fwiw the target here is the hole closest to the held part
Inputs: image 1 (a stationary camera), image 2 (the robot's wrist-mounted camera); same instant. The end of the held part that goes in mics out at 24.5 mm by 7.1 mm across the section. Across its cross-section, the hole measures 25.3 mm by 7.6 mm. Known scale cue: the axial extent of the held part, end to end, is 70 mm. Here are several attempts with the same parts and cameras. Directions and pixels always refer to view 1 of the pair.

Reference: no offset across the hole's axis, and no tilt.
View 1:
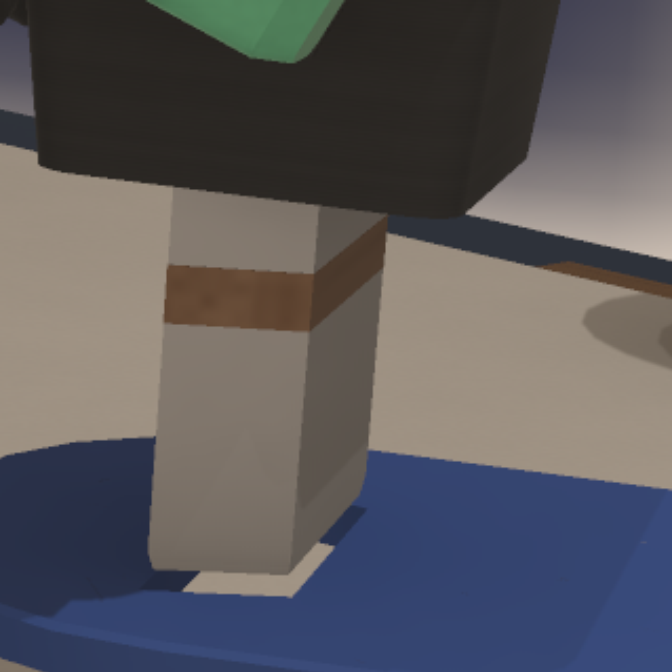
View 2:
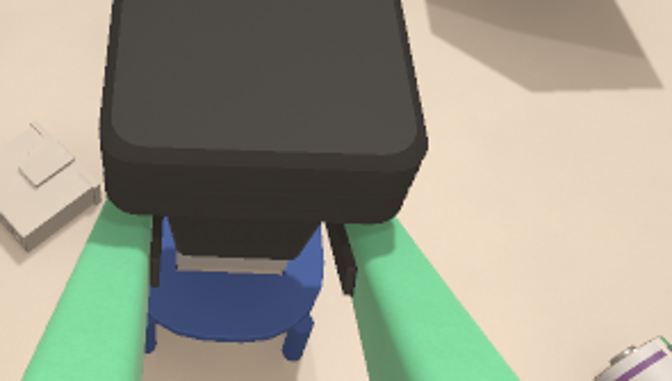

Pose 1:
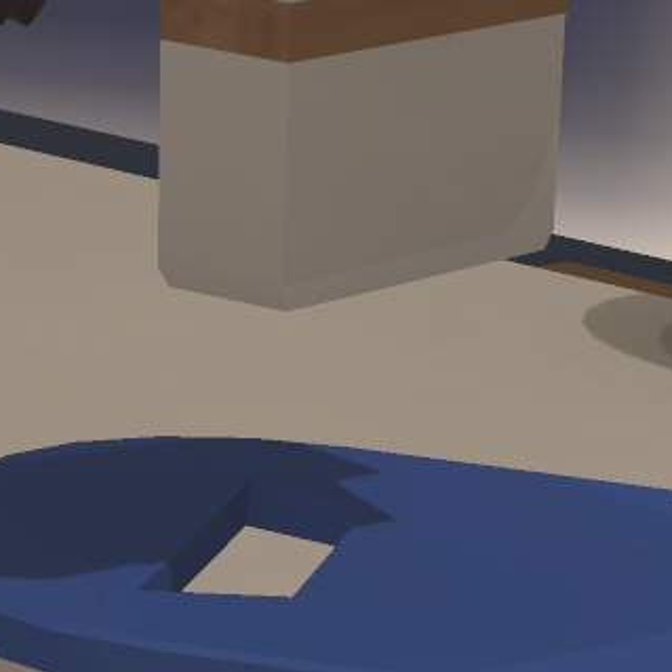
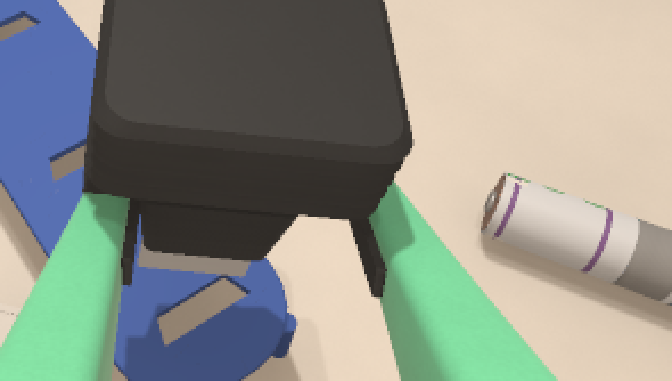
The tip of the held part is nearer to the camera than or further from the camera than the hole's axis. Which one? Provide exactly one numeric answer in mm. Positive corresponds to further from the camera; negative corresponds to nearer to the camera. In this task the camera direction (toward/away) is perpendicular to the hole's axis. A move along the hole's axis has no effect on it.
-1.3
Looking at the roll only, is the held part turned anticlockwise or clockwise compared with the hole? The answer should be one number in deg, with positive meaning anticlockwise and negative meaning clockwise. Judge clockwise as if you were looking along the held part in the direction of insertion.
-36
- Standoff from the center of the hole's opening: 16.3 mm
